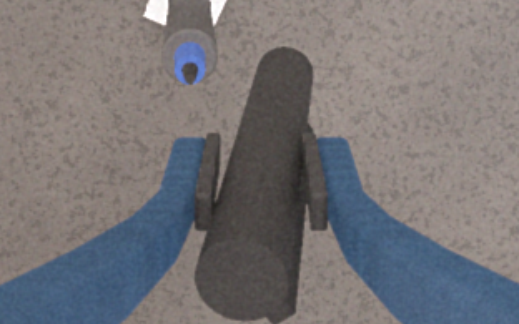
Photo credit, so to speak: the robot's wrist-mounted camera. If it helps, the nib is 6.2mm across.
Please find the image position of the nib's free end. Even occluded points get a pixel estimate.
[190, 79]
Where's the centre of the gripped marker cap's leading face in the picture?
[285, 72]
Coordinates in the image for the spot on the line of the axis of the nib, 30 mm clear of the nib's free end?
[190, 138]
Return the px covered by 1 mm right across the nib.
5.6
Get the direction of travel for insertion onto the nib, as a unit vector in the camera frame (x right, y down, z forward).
[-0.09, -0.13, 0.99]
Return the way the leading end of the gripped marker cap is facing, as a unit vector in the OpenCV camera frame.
[0.11, -0.25, 0.96]
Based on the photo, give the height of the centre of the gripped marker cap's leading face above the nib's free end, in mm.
5 mm
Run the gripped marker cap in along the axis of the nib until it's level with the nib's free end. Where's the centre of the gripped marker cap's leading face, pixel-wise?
[281, 65]
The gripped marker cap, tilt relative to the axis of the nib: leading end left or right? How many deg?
Right, 13 degrees
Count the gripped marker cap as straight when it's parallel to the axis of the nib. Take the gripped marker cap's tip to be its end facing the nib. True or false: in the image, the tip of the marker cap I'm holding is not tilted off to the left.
True
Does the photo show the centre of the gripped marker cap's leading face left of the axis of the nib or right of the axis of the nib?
Right
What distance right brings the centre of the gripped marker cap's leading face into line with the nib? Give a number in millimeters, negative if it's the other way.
-17
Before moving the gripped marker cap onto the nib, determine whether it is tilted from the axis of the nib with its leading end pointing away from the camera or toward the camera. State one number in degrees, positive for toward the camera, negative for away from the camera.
4
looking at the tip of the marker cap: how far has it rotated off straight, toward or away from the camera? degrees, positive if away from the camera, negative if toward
-4°
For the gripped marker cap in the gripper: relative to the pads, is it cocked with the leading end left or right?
Right
